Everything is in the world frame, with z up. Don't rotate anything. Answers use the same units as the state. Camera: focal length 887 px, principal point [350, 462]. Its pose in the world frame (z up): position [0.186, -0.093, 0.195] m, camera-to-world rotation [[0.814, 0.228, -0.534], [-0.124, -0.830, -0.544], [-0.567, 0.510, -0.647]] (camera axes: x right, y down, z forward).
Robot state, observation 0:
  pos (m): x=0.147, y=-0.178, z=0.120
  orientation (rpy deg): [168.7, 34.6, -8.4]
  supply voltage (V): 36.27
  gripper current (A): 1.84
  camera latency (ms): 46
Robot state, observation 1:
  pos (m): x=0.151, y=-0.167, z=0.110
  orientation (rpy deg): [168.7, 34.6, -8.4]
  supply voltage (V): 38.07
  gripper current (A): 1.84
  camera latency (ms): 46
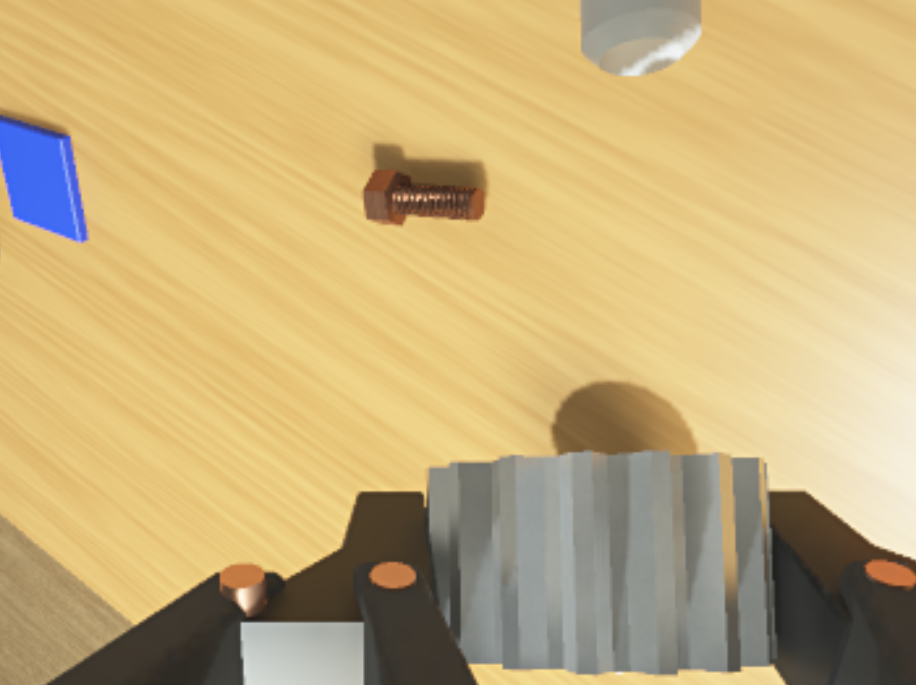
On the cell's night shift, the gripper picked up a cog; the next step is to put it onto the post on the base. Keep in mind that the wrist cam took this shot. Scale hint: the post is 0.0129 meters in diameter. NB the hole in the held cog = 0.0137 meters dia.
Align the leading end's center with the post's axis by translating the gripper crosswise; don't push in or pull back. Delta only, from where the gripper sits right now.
x=0.008, y=0.006, z=0.004

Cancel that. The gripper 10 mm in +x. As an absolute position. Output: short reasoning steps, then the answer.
Now at x=0.151, y=-0.167, z=0.110
Move by x=0.010, y=0.000, z=0.000
x: 0.151 + 0.010 = 0.161
y: -0.167 + 0.000 = -0.167
z: 0.110 + 0.000 = 0.110
Answer: x=0.161, y=-0.167, z=0.110
